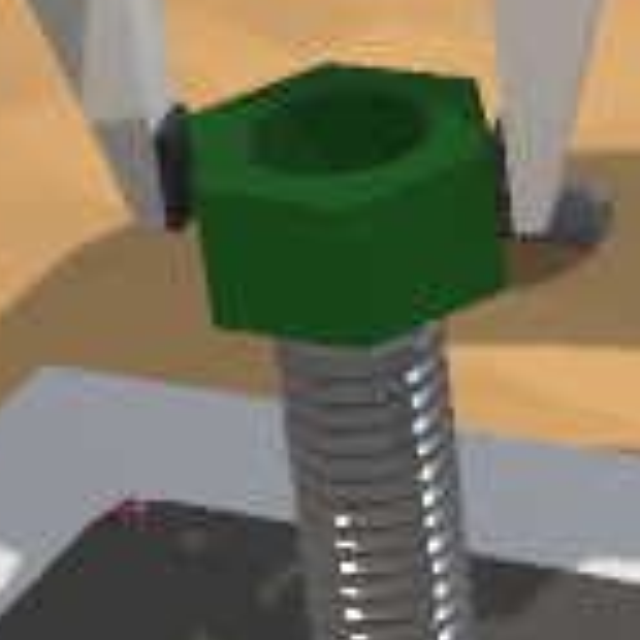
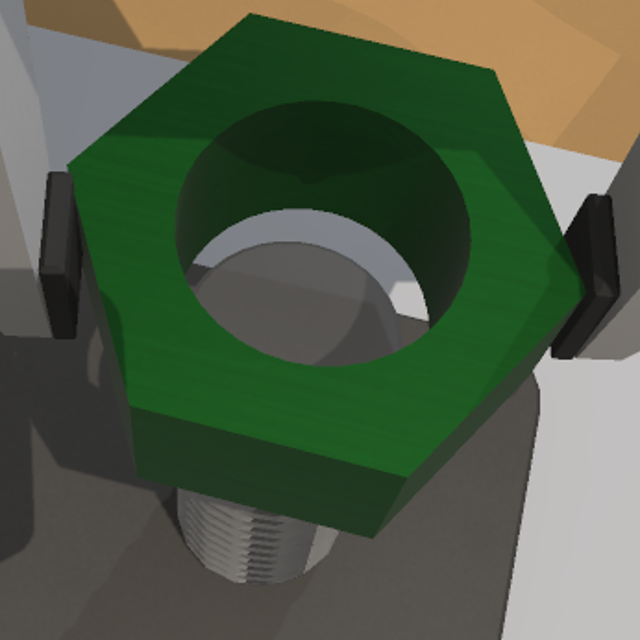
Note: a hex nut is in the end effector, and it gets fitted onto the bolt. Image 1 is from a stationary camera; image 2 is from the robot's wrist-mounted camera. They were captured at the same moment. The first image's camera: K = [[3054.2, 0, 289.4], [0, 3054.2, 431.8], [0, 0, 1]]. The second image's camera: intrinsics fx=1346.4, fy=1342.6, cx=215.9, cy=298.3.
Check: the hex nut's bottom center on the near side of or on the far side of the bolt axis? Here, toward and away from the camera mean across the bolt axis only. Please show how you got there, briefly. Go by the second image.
The second image: bottom at [301, 321], bolt at [291, 339]
The first image: bottom at [354, 270], bolt at [356, 308]
Let g be the gap along the axis, d the offset away from the second image's camera, and s the offset to the right in the second image
s ≈ 0.7 mm
In the second image it looks 1.8 mm out along the axis: 0.4 g + 0.92 d - 0.01 s = 1.8
In the first image it looks 5.0 mm out along the axis: 0.89 g + 0.42 d - 0.2 s = 5.0
Solving: g = 6.1 mm, d = -0.7 mm
=> near side

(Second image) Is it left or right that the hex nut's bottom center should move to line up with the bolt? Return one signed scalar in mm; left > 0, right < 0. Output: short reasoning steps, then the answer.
Bottom at [301, 321], bolt at [291, 339]
Gap along the axis ≈ 6.1 mm
Pushed straight on, it lands at [296, 346]
Its miss has a component of 7.0 px right
Scale that way ≈ 9.91 px/mm
Offset = 7.0 / 9.91 = 0.7 mm
=> 0.7

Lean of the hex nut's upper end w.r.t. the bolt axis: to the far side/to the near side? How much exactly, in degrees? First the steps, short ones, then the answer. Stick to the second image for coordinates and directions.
Bottom at [301, 321]
20 mm back along its center line: [322, 229]
If it were straight, that would be at [321, 225]
The difference has a component of 4.2 px to the near side
At about 10.55 px/mm, that's 4.2 / 10.55 = 0.4 mm
Its upper end leans asin(0.4 / 20) = 1° that way, so its bottom points to the far side
=> near side, 1°

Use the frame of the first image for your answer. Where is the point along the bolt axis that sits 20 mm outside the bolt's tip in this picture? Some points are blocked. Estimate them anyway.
[340, 173]

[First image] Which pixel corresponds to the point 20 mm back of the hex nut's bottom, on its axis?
[338, 134]

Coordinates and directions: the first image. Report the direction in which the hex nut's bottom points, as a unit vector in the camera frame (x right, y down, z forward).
[0.12, 0.85, 0.51]

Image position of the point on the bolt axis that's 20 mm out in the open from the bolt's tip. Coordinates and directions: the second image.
[308, 250]

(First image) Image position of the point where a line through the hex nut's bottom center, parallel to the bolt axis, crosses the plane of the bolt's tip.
[358, 311]

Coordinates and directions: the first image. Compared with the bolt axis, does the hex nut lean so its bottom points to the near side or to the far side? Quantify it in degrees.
far side, 1°
